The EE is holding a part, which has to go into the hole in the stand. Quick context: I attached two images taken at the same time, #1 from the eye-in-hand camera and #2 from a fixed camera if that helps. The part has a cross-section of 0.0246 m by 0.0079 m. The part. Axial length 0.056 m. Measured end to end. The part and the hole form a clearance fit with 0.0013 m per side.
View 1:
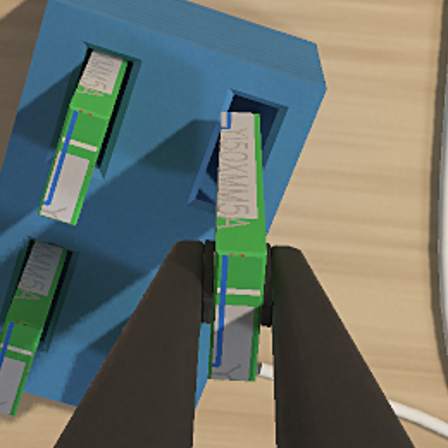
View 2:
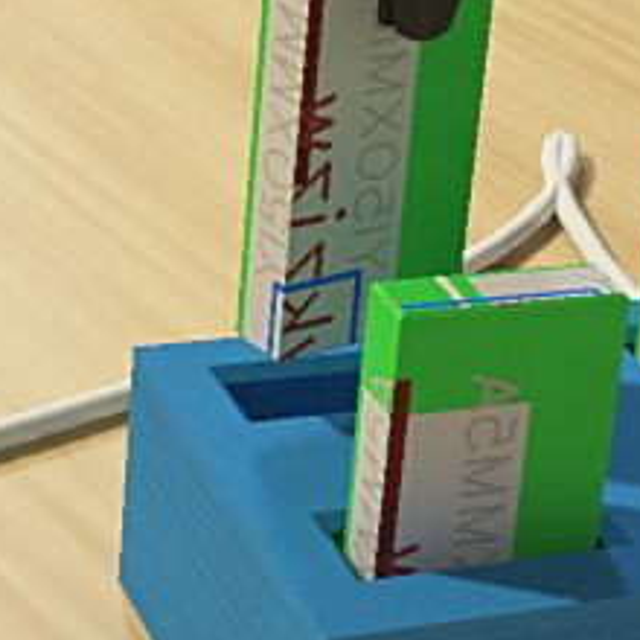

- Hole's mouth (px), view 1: x=236, y=157
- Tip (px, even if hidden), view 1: x=237, y=164
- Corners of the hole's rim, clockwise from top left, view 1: x=233, y=96, x=279, y=111, x=238, y=215, x=194, y=202
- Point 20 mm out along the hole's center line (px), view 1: x=236, y=200
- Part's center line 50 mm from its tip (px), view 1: x=236, y=297
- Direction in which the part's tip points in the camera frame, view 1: [0.01, -0.38, 0.92]
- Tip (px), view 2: x=347, y=327
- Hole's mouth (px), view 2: x=355, y=381
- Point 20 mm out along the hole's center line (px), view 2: x=371, y=217
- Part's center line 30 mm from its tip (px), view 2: x=372, y=74
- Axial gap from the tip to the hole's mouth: 7.0 mm
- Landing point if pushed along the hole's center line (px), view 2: x=342, y=384
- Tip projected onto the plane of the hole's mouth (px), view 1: x=237, y=150

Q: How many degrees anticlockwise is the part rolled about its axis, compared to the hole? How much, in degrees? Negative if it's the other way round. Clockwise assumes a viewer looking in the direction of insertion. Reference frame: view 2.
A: 15

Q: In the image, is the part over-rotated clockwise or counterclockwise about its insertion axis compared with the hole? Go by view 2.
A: counterclockwise

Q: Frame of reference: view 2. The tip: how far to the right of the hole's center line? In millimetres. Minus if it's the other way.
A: -1.4

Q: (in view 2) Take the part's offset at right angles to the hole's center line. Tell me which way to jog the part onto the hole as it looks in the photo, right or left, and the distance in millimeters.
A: Right, 1.4 millimeters

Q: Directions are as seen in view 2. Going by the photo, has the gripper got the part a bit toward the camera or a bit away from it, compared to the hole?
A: A bit toward the camera, 1.0 mm.

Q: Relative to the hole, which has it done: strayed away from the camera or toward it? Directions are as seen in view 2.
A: toward

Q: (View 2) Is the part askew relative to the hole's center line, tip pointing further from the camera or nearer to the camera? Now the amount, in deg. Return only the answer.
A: 0 degrees
